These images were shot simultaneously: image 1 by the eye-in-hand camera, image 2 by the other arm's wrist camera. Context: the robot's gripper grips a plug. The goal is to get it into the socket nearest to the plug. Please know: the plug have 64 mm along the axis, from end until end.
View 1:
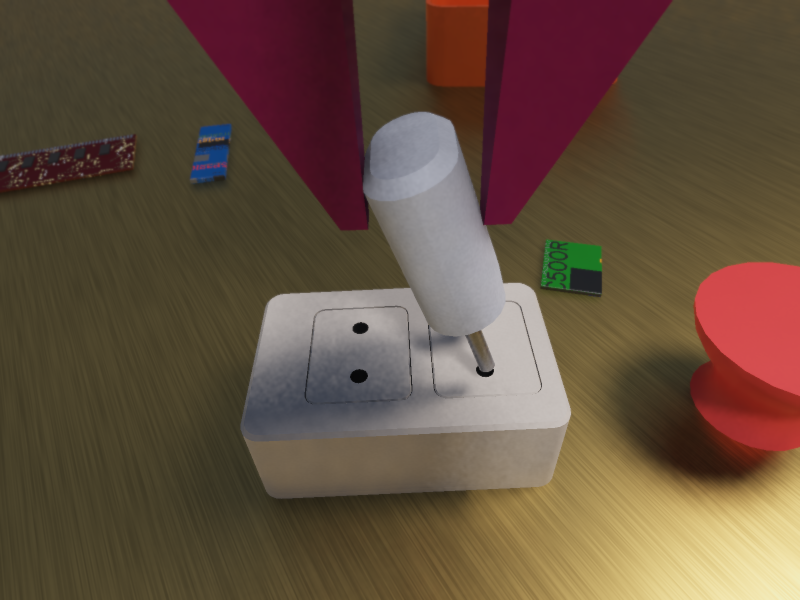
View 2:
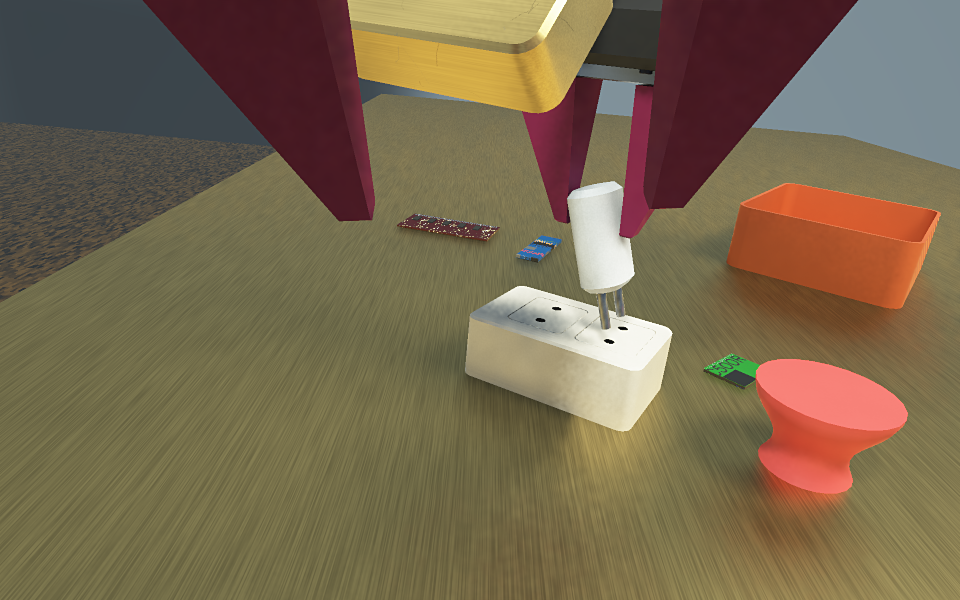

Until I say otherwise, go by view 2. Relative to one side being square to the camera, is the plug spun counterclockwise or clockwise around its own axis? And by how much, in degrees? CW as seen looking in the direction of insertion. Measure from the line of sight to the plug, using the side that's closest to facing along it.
Clockwise, 23 degrees
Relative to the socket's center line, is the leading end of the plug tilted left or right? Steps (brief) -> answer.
Leading end at (614, 322)
50 mm back along its center line: (598, 217)
If it were straight, that would be at (632, 219)
The difference has a component of 34.2 px left
At about 2.28 px/mm, that's 34.2 / 2.28 = 15.0 mm
Its top leans asin(15.0 / 50) = 17° that way, so its leading end points right
Answer: Right
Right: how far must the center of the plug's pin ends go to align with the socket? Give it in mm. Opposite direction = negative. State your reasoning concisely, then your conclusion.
Leading end at (614, 322), socket at (616, 334)
Gap along the axis ≈ 8.2 mm
Pushed straight in, it lands at (611, 338)
Its miss has a component of 4.3 px left
Scale that way ≈ 2.14 px/mm
Offset = 4.3 / 2.14 = 2.0 mm
Answer: 2.0
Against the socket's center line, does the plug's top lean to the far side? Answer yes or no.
Yes
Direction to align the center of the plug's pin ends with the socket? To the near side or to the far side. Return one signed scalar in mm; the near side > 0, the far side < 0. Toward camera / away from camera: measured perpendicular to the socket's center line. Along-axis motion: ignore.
-5.1
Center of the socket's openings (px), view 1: (480, 345)
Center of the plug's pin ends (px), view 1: (483, 340)
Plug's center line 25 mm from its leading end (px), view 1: (457, 277)
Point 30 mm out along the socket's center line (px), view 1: (487, 268)
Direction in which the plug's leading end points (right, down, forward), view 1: [0.35, 0.68, 0.65]
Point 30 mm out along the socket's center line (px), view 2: (626, 276)
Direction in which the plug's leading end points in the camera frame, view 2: [0.18, 0.96, 0.21]
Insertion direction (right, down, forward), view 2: [-0.09, 0.92, 0.38]
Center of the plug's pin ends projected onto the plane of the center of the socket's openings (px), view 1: (481, 359)
